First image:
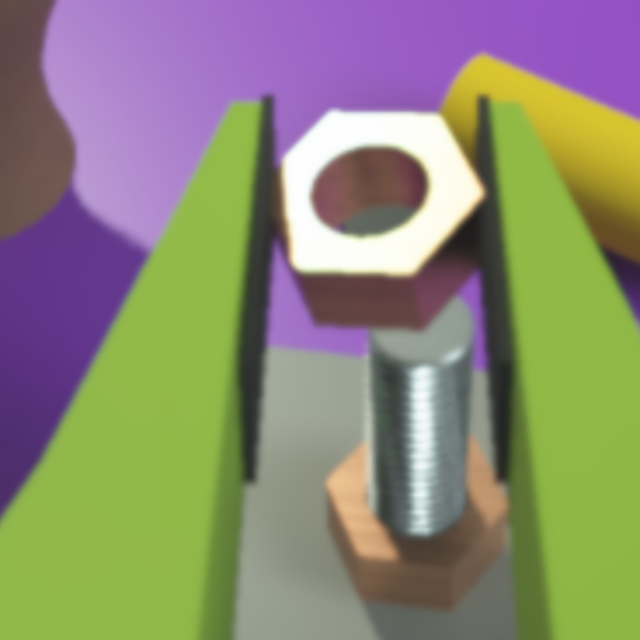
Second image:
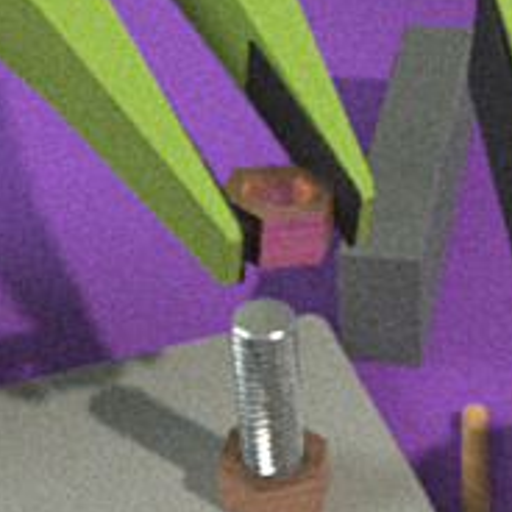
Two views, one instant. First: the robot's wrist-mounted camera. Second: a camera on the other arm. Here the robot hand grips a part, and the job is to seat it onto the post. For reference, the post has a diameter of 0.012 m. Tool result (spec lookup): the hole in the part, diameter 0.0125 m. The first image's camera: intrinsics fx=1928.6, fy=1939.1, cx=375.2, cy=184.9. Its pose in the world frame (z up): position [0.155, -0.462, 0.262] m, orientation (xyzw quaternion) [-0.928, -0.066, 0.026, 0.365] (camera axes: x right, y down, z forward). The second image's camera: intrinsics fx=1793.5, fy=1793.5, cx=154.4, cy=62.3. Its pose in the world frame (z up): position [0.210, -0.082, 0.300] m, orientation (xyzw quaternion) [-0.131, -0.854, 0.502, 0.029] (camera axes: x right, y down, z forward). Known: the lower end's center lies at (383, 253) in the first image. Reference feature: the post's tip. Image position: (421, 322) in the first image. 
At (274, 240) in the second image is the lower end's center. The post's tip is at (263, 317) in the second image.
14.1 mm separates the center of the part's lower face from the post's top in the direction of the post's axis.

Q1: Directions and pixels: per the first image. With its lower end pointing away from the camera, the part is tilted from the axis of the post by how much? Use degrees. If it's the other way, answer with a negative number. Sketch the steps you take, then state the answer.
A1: Lower end at (383, 253)
10 mm back along its center line: (369, 191)
If it were straight, that would be at (384, 186)
The difference has a component of 4.3 px closer to the camera
At about 7.53 px/mm, that's 4.3 / 7.53 = 0.6 mm
Its top leans asin(0.6 / 10) = 3° that way, so its lower end points farther from the camera
Answer: 3

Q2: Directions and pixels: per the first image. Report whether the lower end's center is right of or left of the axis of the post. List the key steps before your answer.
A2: Lower end at (383, 253), post at (421, 322)
Gap along the axis ≈ 14.1 mm
Pushed straight on, it lands at (383, 340)
Its miss has a component of 37.8 px left
Scale that way ≈ 9.29 px/mm
Offset = 37.8 / 9.29 = 4.1 mm
Answer: left

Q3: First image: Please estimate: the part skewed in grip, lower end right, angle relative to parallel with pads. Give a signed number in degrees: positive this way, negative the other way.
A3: 8

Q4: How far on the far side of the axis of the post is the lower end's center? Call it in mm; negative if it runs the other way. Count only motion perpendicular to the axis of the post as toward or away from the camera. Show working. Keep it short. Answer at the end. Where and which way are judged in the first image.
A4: The first image: lower end at (383, 253), post at (421, 322)
The second image: lower end at (274, 240), post at (263, 317)
Let g be the gap along the axis, d the offset away from the first image's camera, and s the offset to the right in the first image
s ≈ -4.1 mm
In the first image it looks 6.9 mm out along the axis: 0.63 g + 0.78 d + 0.01 s = 6.9
In the second image it looks 13.5 mm out along the axis: 0.79 g - 0.57 d - 0.23 s = 13.5
Solving: g = 14.1 mm, d = -2.5 mm
Answer: -2.5

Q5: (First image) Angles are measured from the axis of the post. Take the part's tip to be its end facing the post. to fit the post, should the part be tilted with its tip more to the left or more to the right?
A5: left
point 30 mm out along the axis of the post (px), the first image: (426, 126)
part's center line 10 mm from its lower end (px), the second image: (277, 190)
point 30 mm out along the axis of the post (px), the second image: (254, 179)
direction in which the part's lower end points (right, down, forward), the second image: [-0.03, 0.92, 0.40]
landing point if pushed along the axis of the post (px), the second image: (278, 303)

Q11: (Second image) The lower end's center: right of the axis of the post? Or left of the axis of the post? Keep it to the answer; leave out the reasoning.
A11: right

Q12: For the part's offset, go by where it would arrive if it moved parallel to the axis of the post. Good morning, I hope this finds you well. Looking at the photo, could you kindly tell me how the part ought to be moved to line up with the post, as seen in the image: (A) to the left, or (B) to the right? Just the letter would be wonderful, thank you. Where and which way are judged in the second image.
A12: A

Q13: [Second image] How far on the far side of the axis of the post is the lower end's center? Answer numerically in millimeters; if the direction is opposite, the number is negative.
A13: 3.9
